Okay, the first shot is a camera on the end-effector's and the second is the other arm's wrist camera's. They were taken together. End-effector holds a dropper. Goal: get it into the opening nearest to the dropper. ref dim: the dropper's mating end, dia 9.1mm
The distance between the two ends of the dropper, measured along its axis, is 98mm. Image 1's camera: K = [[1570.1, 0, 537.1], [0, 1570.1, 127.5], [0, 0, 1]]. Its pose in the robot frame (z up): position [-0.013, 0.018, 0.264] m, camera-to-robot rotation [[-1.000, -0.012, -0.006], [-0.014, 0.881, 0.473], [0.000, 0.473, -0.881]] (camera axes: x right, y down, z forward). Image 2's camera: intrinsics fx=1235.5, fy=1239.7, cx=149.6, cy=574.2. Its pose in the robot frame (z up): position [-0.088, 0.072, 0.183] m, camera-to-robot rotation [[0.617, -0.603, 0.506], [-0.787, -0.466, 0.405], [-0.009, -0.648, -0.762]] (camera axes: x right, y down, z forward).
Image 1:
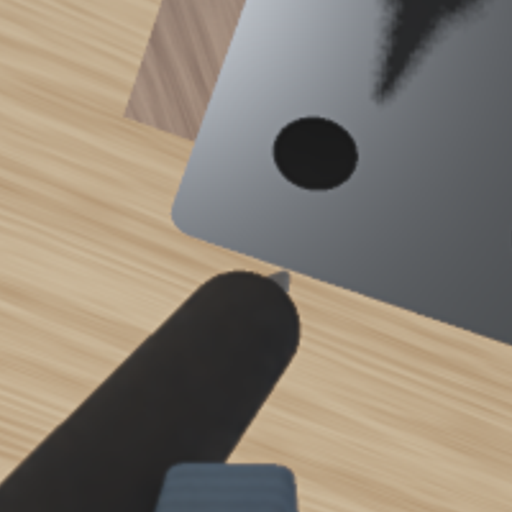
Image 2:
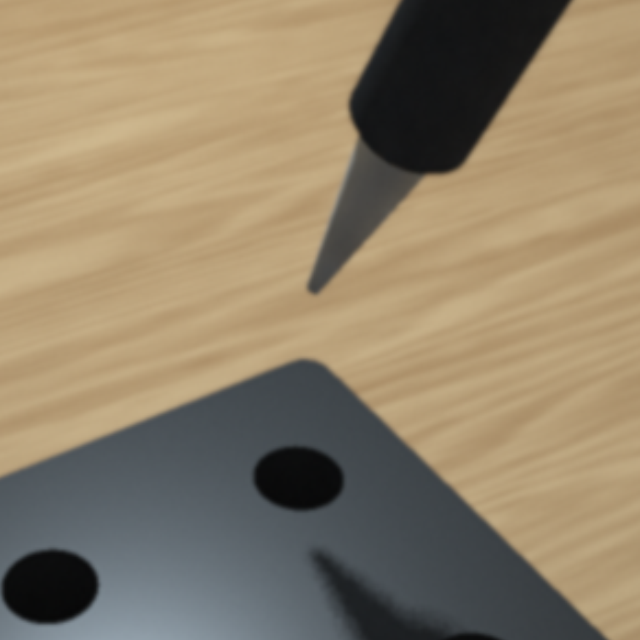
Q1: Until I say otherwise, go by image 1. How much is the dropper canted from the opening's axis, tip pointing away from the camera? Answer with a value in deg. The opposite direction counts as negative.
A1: 19
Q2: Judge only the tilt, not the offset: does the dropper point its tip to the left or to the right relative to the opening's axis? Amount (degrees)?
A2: 7° right
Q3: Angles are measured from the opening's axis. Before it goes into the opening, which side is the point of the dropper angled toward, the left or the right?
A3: It's angled toward the right.
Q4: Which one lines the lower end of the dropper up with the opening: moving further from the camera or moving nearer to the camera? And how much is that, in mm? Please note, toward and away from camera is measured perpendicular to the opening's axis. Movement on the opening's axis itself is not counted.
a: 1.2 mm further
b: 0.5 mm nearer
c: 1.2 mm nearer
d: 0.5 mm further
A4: c
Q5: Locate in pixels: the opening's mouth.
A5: (315, 154)
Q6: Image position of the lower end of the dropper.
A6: (283, 276)
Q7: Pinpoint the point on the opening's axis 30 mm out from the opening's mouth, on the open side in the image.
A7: (286, 266)
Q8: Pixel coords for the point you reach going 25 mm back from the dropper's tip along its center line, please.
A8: (241, 328)
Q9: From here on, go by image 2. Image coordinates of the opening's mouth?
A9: (298, 477)
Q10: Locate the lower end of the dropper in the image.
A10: (313, 288)
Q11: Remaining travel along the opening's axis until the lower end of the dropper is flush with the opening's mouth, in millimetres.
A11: 30.6 mm
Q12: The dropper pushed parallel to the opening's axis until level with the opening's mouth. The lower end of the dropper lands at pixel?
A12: (292, 472)
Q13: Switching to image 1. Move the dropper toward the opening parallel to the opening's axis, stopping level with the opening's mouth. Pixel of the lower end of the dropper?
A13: (313, 161)
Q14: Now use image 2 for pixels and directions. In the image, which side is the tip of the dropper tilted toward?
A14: Left
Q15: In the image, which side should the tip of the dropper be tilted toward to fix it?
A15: Right
